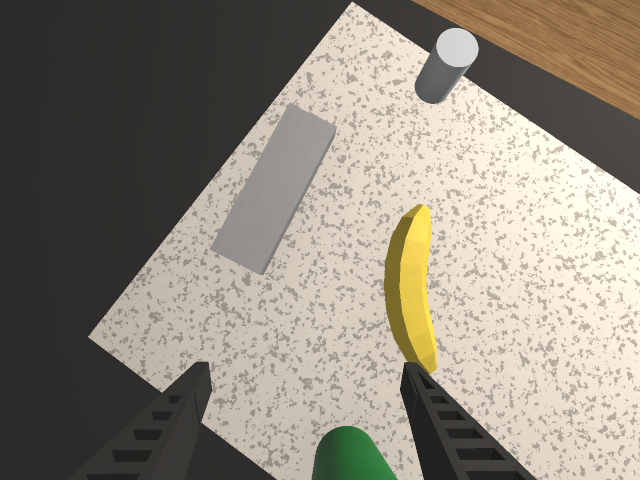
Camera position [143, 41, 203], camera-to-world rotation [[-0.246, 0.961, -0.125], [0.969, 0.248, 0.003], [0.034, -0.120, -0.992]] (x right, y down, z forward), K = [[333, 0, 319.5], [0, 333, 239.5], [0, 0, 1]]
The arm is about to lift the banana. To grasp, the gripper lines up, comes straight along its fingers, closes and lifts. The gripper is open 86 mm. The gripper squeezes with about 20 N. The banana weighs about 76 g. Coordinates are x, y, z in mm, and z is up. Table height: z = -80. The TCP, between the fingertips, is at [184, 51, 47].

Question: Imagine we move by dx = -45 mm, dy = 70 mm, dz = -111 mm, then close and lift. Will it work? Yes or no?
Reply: Yes
